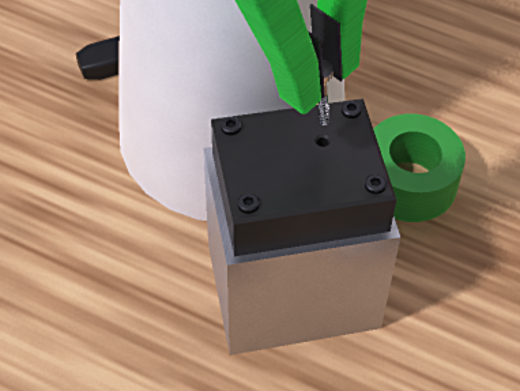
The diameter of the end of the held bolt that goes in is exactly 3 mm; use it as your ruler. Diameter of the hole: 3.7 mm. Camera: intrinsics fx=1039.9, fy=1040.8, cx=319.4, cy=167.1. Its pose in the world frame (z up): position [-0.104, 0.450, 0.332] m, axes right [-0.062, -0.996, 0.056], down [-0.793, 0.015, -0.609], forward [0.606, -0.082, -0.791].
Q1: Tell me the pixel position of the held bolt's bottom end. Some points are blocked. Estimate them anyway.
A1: [324, 121]
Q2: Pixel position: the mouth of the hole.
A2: [322, 140]
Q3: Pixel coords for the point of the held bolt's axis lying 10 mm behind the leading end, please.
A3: [323, 102]
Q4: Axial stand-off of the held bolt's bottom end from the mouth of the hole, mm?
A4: 9.5 mm
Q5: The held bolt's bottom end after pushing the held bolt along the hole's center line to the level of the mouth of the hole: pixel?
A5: [322, 141]
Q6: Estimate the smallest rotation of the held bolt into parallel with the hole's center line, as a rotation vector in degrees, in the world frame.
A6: [6, 5, 0]
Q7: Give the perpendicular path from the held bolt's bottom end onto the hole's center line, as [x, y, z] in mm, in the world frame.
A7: [0.2, 0.1, 0.0]
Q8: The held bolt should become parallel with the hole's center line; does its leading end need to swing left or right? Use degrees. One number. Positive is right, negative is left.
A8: -5
